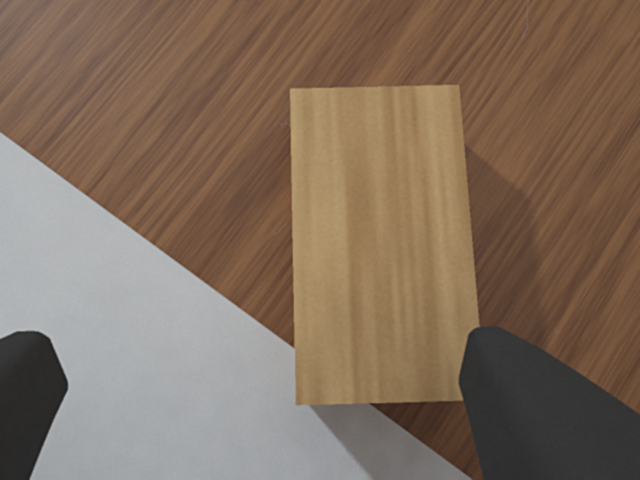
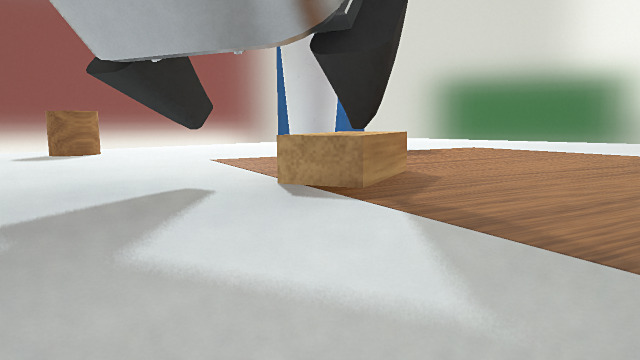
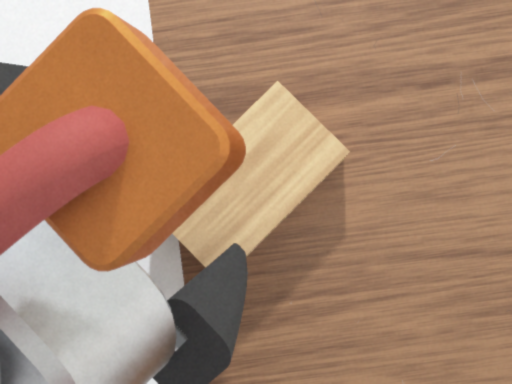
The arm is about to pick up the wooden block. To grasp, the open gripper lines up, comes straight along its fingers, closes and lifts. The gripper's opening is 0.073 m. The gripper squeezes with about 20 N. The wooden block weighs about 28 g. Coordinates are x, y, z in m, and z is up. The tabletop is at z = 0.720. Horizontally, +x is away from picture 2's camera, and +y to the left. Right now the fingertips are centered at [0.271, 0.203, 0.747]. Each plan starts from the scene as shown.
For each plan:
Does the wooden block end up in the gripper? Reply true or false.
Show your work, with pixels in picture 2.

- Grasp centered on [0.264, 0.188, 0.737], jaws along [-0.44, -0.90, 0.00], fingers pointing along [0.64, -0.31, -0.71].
Open fingertips: [239, 140] and [400, 142]
Their height above the table: 0.017 m
Way in: clear.
The fingers overlap it by 0.009 m from their tips.
Width at the pads: 0.037 m
Once gripped, the pads press on it head-on.
Weight: about 28 g
Center of mass: [349, 154]
The pads can hold that.
Answer: true

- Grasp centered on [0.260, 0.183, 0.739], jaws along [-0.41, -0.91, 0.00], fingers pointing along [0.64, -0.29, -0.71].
Open fingertips: [247, 136] and [415, 137]
Their height above the table: 0.019 m
Way in: clear.
The fingers overlap it by 0.006 m from their tips.
Width at the pads: 0.036 m
Once gripped, the pads press on it head-on.
Weight: about 28 g
Center of mass: [349, 154]
The pads can hold that.
Answer: true

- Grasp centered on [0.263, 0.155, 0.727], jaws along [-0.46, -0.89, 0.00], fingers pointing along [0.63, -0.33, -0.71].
Open fingertips: [315, 161] and [487, 167]
Their height above the table: 0.007 m
Way in: a finger hits the wooden block at [278, 136].
Answer: false

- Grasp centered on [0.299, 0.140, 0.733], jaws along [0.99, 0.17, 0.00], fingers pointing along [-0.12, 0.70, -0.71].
Open fingertips: [387, 142] and [443, 149]
Their height above the table: 0.013 m
Way in: clear.
The fingers overlap it by 0.004 m from their tips.
They meet a corner or a slope.
That's too steep for friction to hold.
Answer: false

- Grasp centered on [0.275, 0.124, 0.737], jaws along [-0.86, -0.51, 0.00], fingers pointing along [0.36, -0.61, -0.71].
Open fingertips: [404, 137] and [538, 141]
Their height above the table: 0.017 m
Way in: a finger hits the wooden block at [378, 132].
Answer: false

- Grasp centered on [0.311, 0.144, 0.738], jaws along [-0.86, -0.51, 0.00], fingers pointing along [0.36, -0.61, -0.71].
Open fingertips: [357, 133] and [453, 135]
Their height above the table: 0.018 m
Way in: clear.
The fingers overlap it by 0.010 m from their tips.
They meet a corner or a slope.
That's too steep for friction to hold.
Answer: false
